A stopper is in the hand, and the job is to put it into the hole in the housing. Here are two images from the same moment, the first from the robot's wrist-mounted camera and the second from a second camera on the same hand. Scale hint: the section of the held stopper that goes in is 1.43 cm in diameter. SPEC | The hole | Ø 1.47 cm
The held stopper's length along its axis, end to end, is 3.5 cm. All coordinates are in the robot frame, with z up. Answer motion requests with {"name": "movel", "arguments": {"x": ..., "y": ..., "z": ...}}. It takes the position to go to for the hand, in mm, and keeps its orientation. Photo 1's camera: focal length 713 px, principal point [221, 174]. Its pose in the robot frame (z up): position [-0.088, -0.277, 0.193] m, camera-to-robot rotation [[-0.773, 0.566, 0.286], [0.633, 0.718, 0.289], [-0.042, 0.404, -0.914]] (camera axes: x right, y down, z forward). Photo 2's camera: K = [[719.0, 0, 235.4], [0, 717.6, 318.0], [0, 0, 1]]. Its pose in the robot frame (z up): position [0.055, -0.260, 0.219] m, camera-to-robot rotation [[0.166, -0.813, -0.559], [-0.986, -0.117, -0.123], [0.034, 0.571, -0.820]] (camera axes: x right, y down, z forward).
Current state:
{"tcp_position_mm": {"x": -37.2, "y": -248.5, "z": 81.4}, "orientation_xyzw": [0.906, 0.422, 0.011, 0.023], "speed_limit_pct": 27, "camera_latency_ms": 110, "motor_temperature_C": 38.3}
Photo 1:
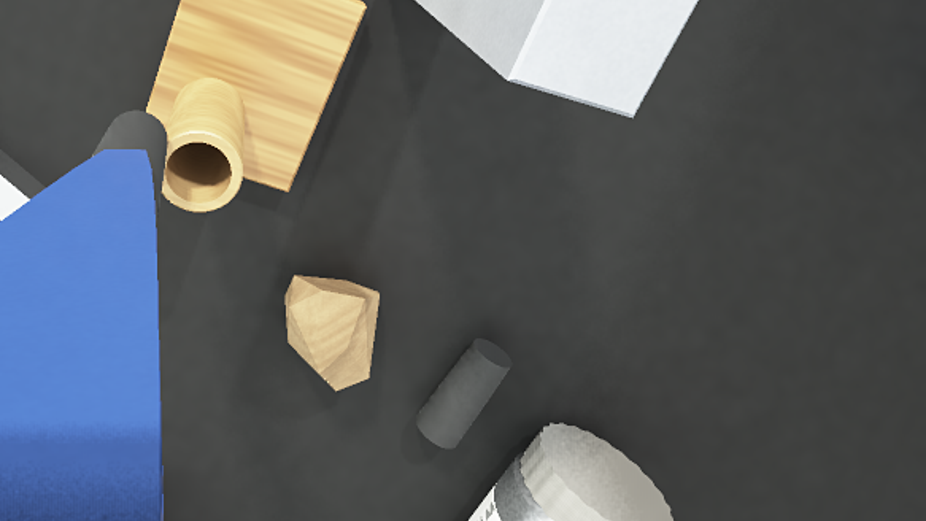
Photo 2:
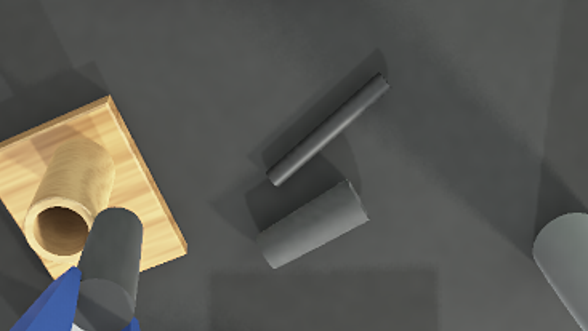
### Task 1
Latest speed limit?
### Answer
27%
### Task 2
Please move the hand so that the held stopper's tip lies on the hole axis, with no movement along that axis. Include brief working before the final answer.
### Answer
Now at {"x": -37.2, "y": -248.5, "z": 81.4}
Move by {"x": -4.3, "y": 14.8, "z": 0.0}
x: -37.2 - 4.3 = -41.5
y: -248.5 + 14.8 = -233.7
z: 81.4 + 0.0 = 81.4
Final answer: {"name": "movel", "arguments": {"x": -41.5, "y": -233.7, "z": 81.4}}
